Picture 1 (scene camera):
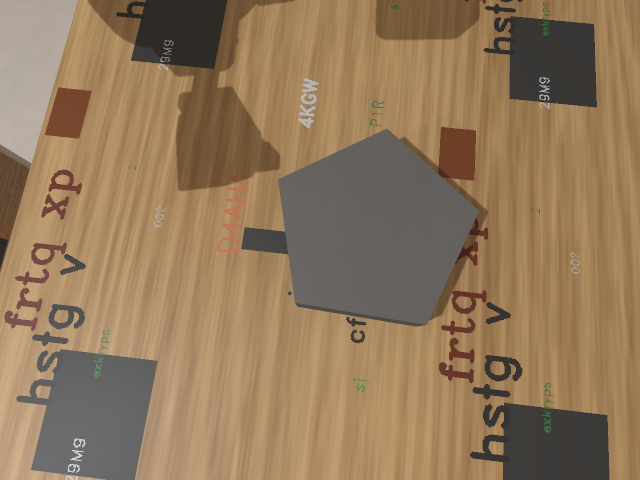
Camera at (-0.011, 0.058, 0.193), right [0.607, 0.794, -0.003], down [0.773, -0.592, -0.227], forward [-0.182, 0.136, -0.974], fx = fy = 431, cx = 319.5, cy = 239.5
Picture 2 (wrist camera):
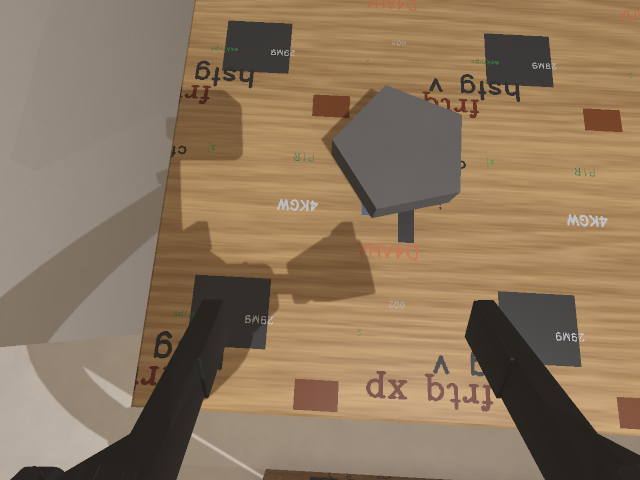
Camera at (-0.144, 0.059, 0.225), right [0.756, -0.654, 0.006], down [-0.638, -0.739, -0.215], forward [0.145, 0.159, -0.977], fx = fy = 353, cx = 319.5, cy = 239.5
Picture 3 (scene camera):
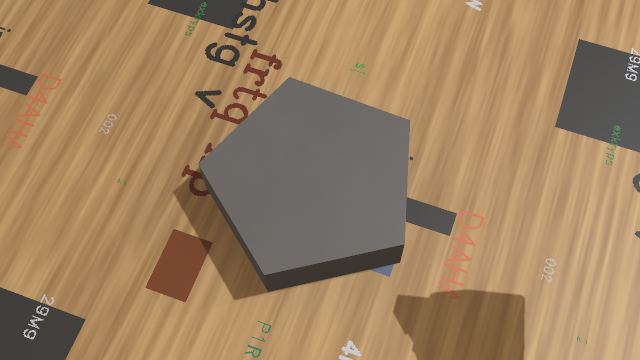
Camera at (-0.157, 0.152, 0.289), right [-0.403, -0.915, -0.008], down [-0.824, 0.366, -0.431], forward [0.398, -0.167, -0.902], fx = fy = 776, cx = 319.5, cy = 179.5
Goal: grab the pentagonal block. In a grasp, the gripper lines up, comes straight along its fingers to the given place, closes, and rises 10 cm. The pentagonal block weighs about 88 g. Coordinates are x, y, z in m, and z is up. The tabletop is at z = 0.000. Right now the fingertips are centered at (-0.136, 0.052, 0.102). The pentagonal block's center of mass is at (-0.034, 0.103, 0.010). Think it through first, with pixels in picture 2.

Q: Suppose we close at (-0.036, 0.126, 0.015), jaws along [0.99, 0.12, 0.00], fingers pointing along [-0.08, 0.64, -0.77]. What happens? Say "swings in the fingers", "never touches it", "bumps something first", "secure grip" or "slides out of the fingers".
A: Open fingertips: (332, 170) and (414, 86)
Their height above the table: 0.015 m
Way in: clear.
The fingers overlap it by 0.013 m from their tips.
Width at the pads: 0.069 m
Once gripped, the pads press on it about 25° from head-on.
Weight: about 88 g
Center of mass: (399, 153)
The pads can hold that.
Answer: secure grip
